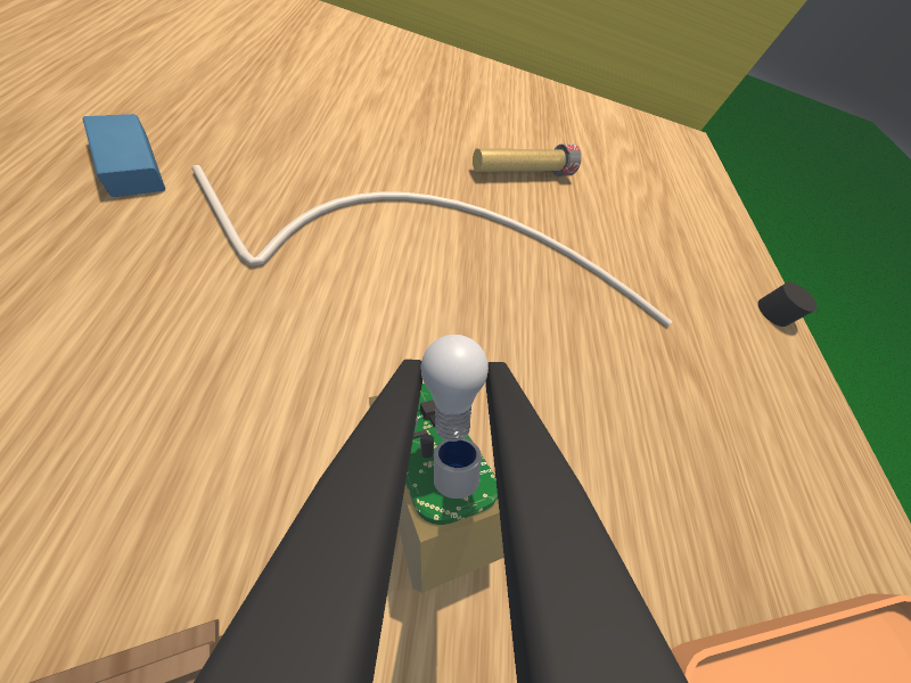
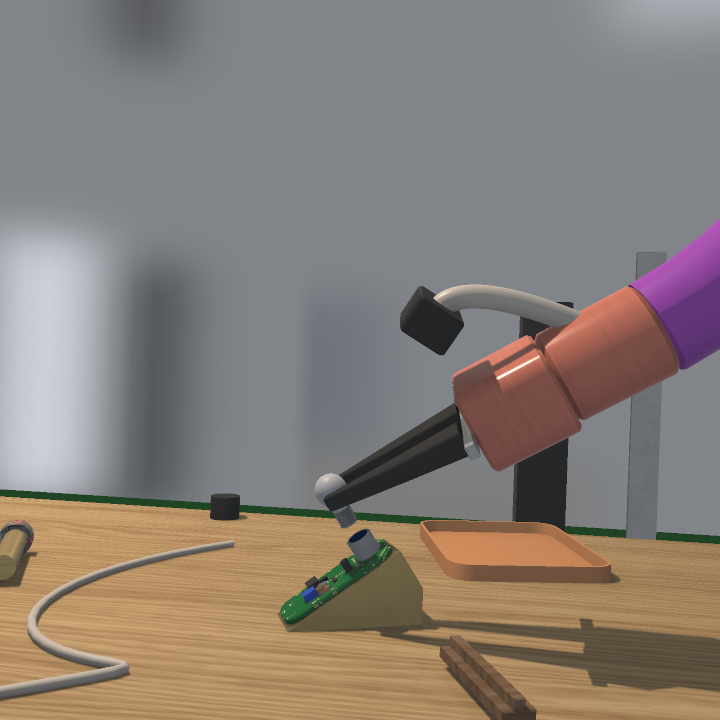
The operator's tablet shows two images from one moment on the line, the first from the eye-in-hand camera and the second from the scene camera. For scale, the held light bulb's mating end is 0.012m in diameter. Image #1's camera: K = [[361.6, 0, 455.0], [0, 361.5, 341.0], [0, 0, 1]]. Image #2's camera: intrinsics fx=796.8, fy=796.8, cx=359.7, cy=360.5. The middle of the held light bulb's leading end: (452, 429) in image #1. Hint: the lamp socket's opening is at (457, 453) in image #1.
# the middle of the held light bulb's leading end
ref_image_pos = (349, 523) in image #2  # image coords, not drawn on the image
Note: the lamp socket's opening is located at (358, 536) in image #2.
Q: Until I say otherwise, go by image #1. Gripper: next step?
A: Swing the held light bulb's back end 3° farther from the camera, pivoting on its leading end. Move the held light bulb 2 mm right. Then push it straight in.
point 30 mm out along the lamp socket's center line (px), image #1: (460, 381)
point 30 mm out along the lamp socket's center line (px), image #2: (334, 497)
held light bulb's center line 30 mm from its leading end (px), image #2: (327, 483)
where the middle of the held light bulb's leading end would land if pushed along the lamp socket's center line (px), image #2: (357, 537)
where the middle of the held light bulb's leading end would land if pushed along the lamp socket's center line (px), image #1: (452, 453)
